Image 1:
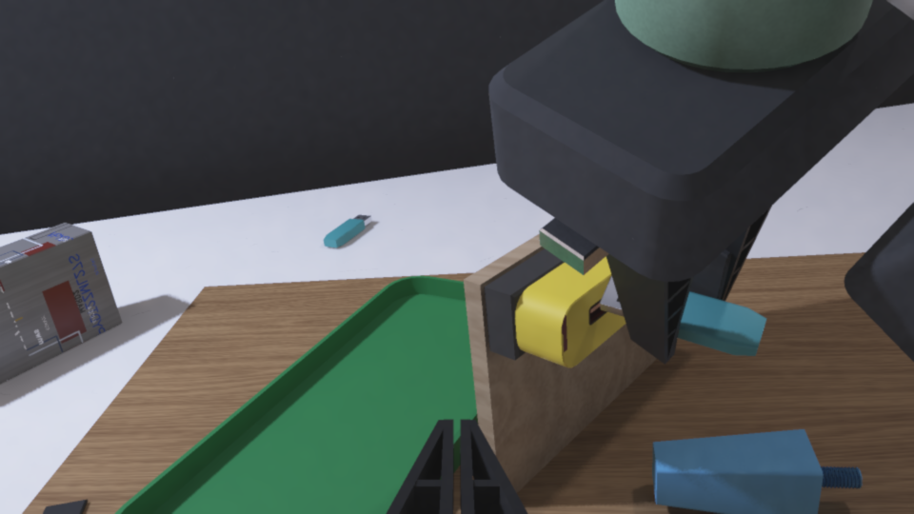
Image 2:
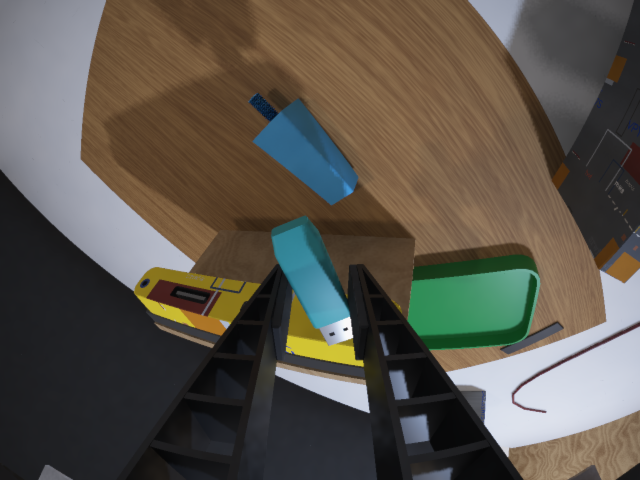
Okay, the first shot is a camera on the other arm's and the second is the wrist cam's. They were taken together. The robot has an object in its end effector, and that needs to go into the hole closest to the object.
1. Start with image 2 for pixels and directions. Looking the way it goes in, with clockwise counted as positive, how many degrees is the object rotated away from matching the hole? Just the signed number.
-27
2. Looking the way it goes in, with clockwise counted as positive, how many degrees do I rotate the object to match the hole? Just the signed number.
+27
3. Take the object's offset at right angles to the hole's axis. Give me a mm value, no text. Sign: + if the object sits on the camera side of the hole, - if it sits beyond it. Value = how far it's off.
8.6
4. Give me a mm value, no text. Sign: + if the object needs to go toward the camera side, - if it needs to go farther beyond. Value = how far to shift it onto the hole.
-8.6
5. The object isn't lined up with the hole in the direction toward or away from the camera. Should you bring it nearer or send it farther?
Farther
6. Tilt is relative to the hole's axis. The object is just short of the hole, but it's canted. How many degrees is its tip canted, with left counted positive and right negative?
-8°
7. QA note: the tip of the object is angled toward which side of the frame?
Right
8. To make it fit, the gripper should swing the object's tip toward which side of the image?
Left
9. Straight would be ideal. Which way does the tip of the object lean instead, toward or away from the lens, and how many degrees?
Toward the lens, 14°
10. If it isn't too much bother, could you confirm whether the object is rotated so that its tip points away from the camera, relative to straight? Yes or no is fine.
No
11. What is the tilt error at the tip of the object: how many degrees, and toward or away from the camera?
14° toward the camera
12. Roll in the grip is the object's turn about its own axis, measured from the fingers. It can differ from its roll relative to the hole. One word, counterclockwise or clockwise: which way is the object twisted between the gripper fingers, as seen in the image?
counterclockwise
